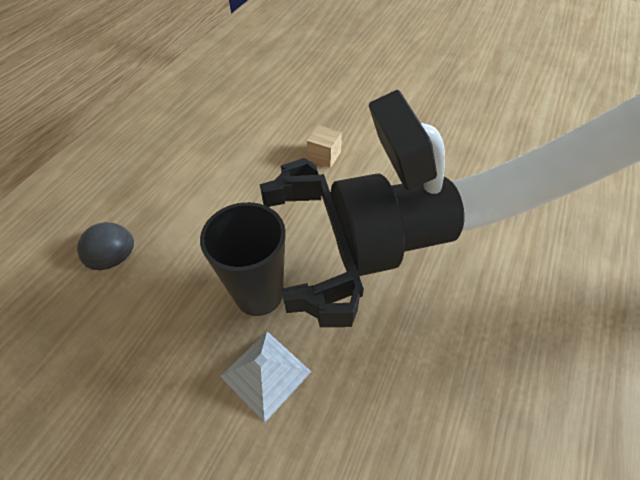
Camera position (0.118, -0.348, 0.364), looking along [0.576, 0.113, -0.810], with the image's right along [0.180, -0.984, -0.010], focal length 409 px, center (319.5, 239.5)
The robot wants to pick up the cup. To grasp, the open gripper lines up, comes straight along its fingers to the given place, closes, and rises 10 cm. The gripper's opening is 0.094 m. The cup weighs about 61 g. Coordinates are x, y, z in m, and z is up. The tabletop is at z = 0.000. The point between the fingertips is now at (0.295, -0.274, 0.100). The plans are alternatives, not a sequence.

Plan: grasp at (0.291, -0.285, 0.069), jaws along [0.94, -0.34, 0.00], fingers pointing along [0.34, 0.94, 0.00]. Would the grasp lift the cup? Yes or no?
No

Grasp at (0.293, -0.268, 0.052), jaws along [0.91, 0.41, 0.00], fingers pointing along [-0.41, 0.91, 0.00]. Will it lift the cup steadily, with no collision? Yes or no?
No

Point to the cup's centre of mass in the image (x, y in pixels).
(252, 268)

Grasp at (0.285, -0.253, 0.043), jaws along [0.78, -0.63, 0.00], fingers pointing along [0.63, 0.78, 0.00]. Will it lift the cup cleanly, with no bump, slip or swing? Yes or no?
No

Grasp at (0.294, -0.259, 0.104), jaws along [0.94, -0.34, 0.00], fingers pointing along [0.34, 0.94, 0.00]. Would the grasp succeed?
Yes.

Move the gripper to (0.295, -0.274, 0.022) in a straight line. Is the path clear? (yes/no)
no

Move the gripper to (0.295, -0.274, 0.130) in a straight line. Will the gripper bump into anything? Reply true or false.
false

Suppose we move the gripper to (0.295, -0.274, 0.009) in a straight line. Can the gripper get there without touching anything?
No.
